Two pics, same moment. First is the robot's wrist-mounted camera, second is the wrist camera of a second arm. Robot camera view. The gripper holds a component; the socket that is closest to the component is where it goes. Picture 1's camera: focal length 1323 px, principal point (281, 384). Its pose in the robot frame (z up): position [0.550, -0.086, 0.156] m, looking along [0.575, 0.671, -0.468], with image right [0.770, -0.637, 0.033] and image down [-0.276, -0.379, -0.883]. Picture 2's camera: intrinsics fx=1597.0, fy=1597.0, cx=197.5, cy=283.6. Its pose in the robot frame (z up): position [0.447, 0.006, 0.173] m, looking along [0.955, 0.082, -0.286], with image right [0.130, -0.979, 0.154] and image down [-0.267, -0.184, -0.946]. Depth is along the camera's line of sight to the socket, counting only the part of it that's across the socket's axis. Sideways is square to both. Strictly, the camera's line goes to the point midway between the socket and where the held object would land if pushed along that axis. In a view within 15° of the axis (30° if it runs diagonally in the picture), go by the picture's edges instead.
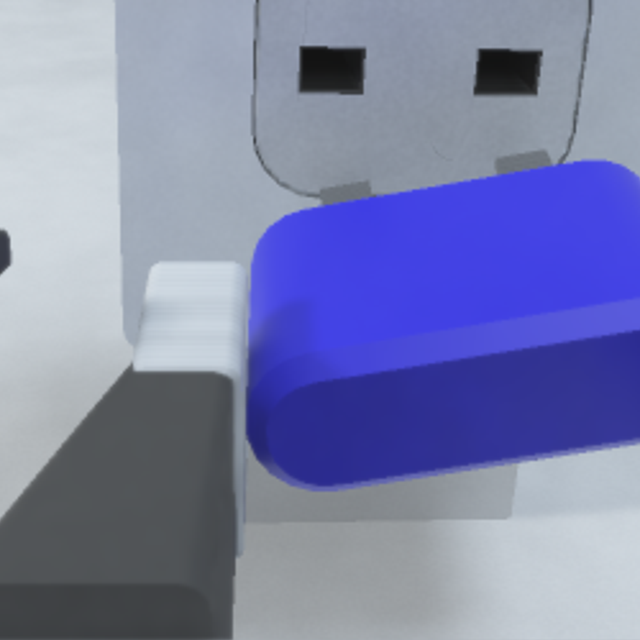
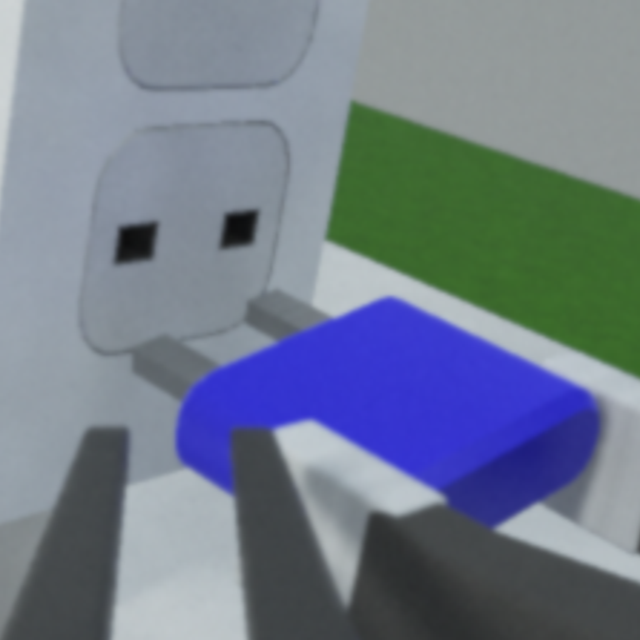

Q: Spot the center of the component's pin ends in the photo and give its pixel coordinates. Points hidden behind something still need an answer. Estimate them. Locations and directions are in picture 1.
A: (433, 182)
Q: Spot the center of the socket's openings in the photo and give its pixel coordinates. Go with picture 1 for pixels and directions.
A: (420, 71)
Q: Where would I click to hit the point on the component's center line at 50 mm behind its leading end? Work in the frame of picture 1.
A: (486, 384)
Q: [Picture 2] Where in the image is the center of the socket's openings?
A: (189, 235)
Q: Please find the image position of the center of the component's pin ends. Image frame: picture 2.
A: (204, 327)
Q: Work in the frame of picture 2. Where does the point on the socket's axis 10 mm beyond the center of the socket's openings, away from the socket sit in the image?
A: (241, 256)
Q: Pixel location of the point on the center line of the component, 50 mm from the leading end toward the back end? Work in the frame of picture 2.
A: (471, 476)
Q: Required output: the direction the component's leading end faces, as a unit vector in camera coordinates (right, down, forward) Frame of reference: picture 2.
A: [-0.66, -0.36, 0.66]
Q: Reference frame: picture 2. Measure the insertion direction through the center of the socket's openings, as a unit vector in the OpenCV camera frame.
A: [-0.73, -0.30, 0.62]
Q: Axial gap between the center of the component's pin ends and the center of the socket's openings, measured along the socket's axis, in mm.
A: 3.7 mm
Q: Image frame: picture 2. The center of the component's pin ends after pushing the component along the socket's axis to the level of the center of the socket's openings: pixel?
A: (185, 319)
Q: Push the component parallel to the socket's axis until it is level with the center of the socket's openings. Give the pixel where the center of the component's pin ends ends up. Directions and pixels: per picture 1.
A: (428, 172)
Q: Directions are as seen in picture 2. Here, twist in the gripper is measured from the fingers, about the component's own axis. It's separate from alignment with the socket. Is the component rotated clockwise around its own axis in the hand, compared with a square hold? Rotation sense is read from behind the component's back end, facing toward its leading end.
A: No
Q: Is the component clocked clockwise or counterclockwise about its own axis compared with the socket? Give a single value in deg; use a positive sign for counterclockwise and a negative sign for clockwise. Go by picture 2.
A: +13
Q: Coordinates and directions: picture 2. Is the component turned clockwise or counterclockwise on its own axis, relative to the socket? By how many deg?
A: Counterclockwise, 13 degrees
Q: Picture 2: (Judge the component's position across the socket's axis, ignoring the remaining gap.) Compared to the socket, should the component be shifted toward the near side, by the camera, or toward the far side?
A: Toward the near side, 6.7 mm.
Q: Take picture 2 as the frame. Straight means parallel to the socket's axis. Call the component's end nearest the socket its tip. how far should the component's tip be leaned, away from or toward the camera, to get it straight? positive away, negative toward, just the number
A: -3°
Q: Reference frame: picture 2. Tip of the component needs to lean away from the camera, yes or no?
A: No
